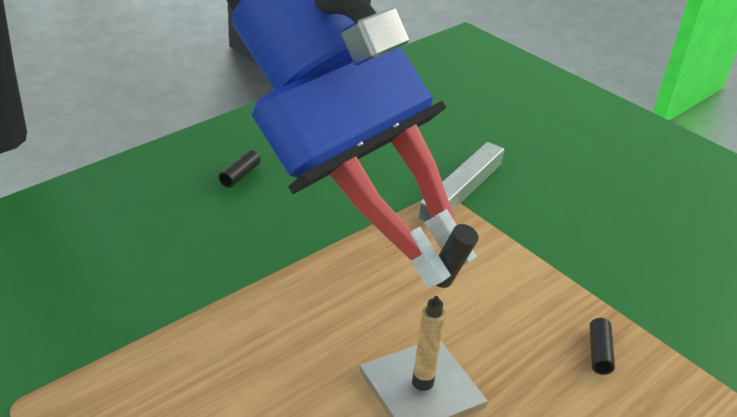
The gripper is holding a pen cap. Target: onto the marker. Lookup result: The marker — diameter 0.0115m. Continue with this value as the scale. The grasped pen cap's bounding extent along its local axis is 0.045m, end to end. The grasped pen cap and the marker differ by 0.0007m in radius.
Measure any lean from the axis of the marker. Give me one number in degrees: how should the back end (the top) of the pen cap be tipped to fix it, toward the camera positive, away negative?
-6°
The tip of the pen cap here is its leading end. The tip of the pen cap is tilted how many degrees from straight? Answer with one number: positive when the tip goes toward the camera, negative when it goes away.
-6°
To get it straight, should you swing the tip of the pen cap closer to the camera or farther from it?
closer
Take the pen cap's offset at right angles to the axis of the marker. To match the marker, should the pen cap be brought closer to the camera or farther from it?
Closer
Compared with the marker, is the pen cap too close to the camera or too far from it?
Too far
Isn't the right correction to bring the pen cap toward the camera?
Yes
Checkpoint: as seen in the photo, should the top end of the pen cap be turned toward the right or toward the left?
left
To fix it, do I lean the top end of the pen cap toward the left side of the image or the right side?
Left side
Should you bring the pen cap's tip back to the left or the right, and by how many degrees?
The right, 15°
